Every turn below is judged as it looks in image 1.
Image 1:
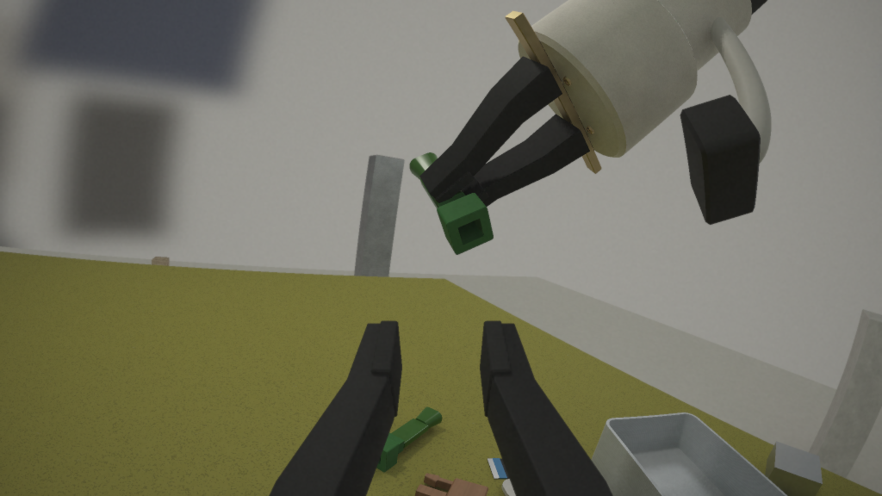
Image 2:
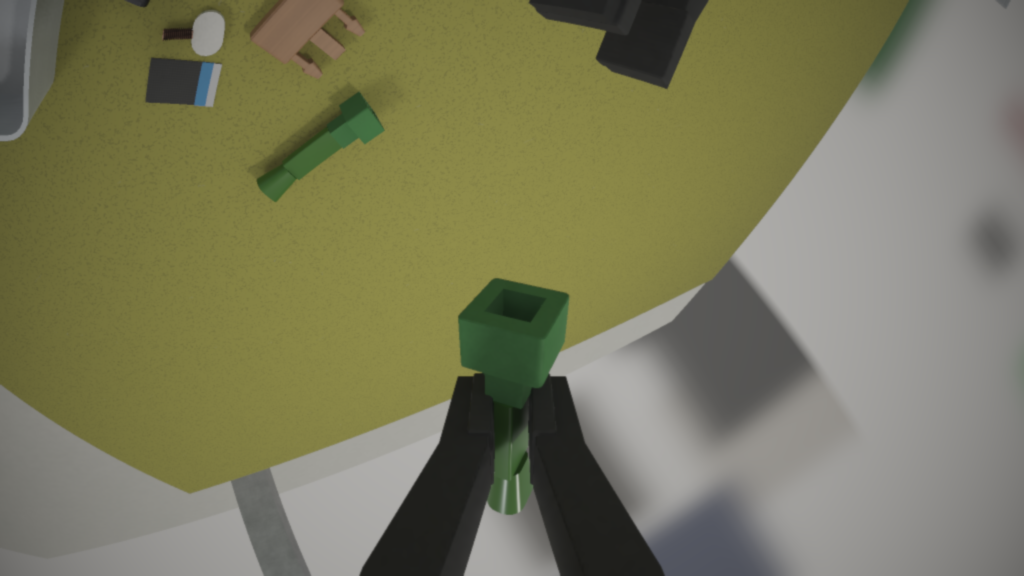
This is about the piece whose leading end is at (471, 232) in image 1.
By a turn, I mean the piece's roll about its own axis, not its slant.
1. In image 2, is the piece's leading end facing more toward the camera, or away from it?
toward
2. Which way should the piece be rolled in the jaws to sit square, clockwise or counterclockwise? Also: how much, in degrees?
22° counterclockwise
